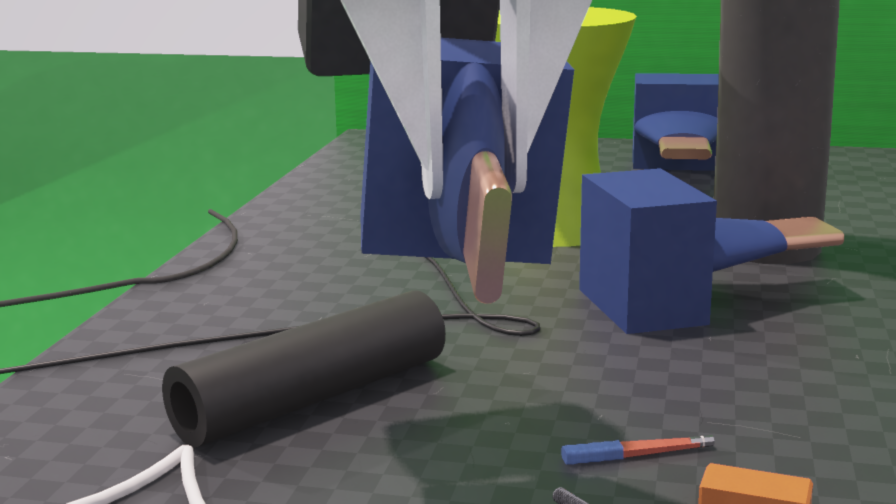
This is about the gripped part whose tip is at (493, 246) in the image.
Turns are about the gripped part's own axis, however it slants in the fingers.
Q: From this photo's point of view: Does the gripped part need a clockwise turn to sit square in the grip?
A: No
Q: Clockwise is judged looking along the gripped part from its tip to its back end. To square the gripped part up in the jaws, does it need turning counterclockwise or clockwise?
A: Counterclockwise
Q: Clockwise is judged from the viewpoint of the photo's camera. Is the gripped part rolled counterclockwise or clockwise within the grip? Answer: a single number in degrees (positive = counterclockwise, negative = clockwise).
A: -5
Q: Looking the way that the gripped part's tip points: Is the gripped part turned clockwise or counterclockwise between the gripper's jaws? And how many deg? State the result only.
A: Counterclockwise, 5 deg
